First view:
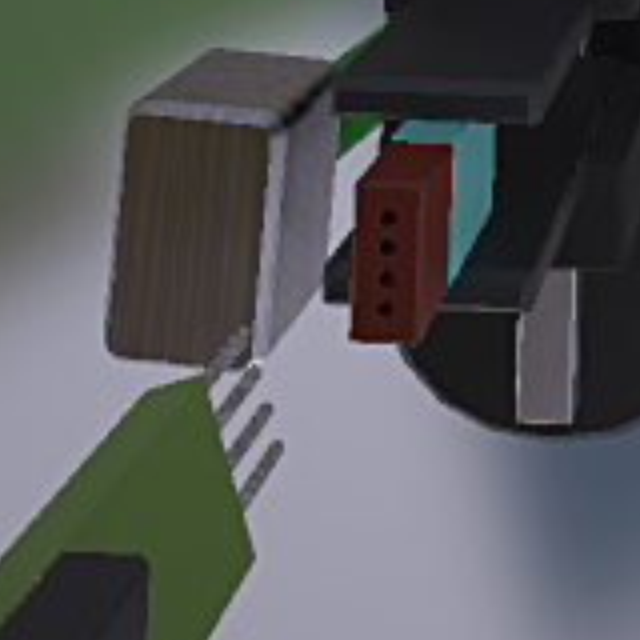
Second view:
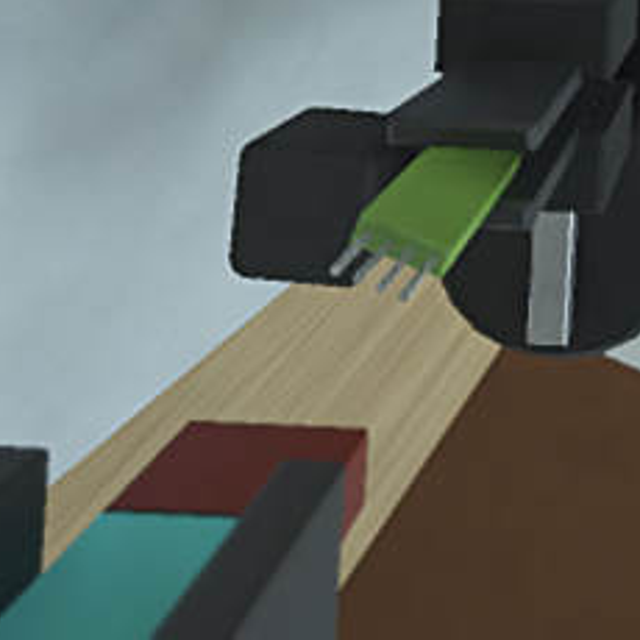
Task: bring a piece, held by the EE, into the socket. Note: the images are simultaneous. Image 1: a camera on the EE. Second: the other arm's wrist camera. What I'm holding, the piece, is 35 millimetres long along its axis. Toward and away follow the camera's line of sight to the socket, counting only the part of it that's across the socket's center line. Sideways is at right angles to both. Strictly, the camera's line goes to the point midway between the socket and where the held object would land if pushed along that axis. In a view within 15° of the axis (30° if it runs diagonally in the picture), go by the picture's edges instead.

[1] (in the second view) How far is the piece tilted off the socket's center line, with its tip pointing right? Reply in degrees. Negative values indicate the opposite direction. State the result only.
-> 0
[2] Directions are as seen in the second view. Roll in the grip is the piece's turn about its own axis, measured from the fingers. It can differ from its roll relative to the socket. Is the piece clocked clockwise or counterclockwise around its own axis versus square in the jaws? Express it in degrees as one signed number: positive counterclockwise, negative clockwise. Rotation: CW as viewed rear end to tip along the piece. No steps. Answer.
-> 19
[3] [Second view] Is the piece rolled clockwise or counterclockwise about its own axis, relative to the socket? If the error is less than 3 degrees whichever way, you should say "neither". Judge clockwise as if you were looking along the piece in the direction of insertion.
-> counterclockwise
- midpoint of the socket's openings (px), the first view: (385, 265)
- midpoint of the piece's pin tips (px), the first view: (260, 390)
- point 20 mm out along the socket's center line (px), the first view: (281, 421)
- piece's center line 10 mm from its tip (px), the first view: (179, 503)
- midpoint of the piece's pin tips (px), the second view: (369, 283)
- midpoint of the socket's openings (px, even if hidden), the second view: (278, 460)
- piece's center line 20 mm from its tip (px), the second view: (443, 196)
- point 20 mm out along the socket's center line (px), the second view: (395, 305)
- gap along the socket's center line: 23.7 mm
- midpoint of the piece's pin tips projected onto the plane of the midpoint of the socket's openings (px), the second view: (220, 459)
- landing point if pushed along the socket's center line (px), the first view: (388, 212)
